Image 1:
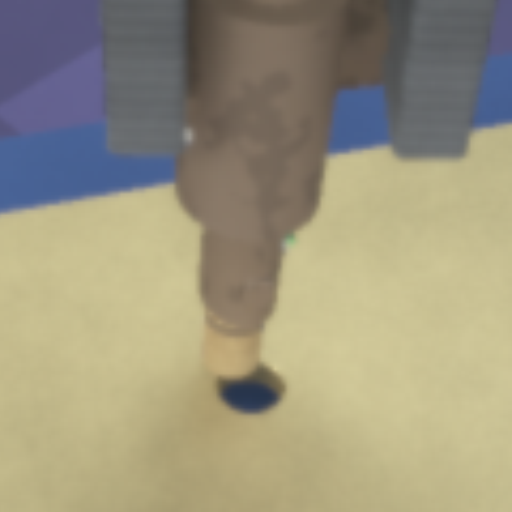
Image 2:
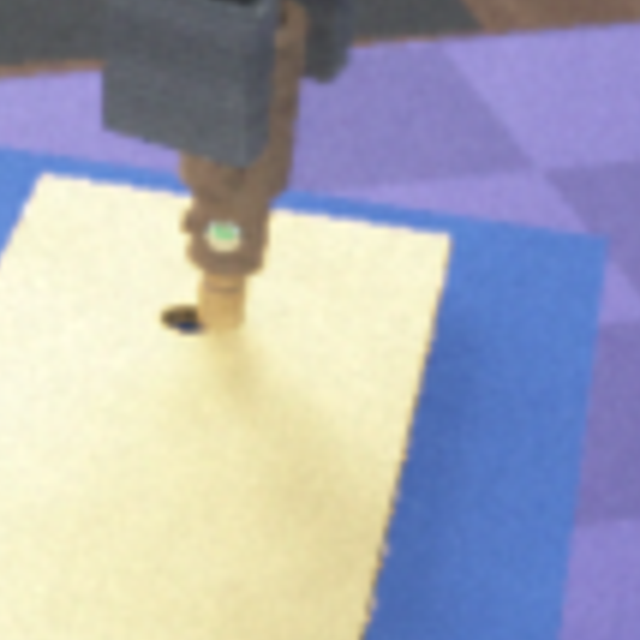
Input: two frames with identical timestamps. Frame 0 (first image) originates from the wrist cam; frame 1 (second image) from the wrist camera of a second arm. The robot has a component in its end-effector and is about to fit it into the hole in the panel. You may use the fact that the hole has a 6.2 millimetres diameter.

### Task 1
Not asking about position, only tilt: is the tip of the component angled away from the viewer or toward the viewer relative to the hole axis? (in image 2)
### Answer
Away

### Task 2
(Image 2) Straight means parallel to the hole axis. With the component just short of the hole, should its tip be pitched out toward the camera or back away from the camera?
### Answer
Out toward the camera

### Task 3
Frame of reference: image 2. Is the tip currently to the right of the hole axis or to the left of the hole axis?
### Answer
Right

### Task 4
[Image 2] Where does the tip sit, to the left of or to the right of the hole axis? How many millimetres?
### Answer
3.7 mm right

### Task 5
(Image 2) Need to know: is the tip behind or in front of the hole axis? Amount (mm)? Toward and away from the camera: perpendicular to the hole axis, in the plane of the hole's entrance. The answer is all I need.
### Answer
0.3 mm behind
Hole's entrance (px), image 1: x=250, y=386
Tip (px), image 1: x=230, y=356
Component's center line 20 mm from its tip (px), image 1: x=248, y=177
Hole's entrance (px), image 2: x=187, y=318
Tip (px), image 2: x=220, y=317
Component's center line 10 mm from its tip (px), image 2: x=227, y=243
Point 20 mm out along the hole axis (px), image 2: x=196, y=161
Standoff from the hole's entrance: 0.3 mm
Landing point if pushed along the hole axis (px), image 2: x=220, y=319
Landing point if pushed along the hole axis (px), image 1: x=230, y=359
